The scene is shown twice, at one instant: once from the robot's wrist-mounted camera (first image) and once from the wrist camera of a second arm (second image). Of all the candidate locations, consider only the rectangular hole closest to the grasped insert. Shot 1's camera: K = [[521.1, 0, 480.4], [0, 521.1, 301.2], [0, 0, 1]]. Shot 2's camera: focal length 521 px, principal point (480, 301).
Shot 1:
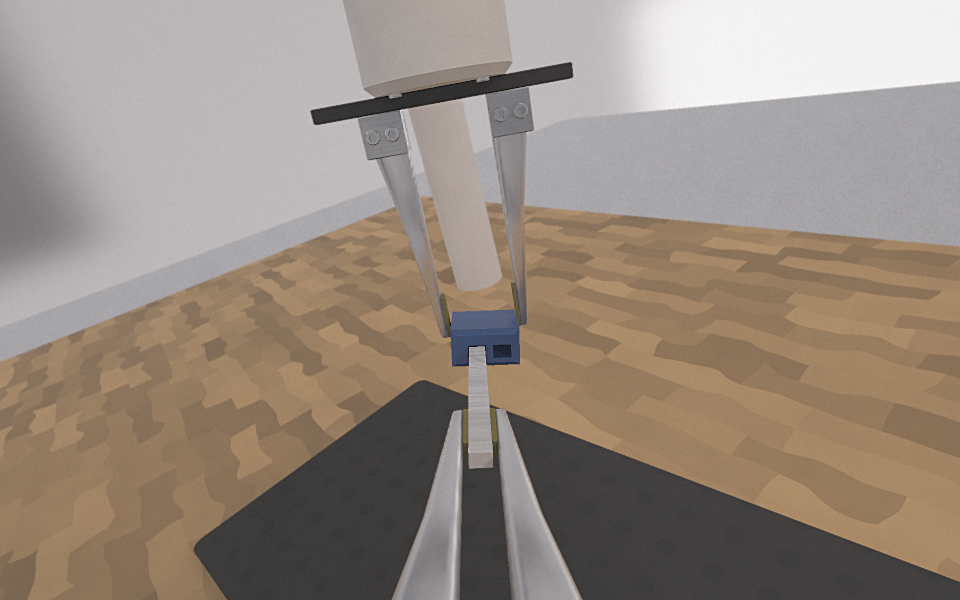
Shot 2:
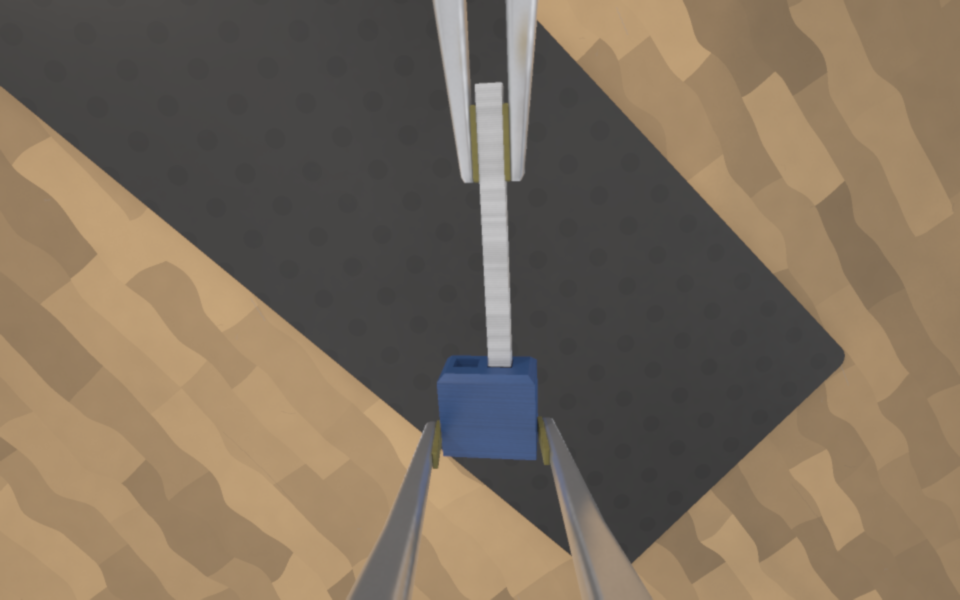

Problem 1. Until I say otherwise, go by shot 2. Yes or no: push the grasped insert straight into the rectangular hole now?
Yes. It's lined up and straight, so guide it straight in.
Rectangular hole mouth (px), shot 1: (477, 352)
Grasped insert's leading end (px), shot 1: (477, 352)
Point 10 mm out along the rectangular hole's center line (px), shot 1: (477, 360)
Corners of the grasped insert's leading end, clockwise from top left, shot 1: (468, 346), (484, 346), (485, 357), (469, 358)
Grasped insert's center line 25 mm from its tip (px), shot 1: (477, 375)
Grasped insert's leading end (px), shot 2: (500, 362)
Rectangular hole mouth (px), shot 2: (500, 363)
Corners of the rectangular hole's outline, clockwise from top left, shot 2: (489, 358), (513, 359), (512, 367), (487, 367)
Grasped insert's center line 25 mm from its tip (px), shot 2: (497, 289)
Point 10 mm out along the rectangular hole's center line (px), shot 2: (499, 334)
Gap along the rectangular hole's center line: 0.1 mm
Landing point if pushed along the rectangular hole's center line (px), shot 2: (500, 363)
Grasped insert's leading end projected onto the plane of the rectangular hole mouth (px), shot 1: (477, 352)
